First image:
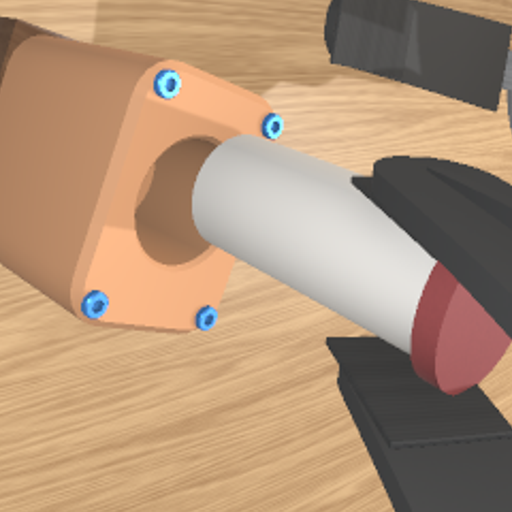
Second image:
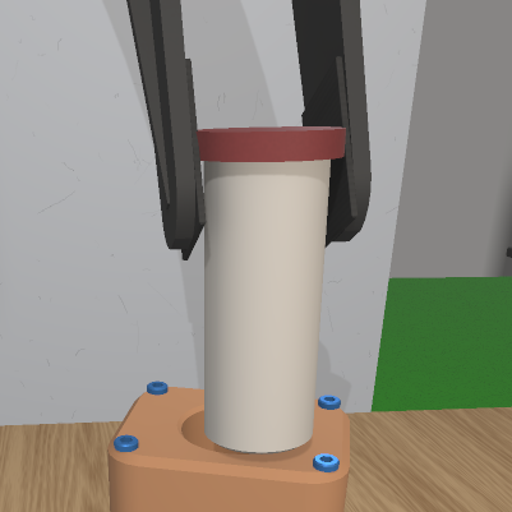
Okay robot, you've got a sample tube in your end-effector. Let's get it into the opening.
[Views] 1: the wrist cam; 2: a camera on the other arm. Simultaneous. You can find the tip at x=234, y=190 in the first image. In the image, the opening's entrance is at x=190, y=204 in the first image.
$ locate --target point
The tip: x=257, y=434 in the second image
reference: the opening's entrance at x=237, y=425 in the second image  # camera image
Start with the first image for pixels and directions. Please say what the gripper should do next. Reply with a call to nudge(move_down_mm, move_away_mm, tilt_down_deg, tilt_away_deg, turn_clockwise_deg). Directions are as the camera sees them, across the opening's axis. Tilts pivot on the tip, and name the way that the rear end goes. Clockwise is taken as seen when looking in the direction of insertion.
nudge(6.4, -8.5, -2, 3, 0)
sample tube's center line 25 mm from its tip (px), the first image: x=317, y=227
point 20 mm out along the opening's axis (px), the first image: x=257, y=233
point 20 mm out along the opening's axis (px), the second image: x=241, y=349
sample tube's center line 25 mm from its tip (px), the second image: x=261, y=329
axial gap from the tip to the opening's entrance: 3 mm
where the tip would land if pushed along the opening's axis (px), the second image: x=257, y=444
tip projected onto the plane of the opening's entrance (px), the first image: x=226, y=187

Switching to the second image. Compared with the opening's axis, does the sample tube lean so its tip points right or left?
right
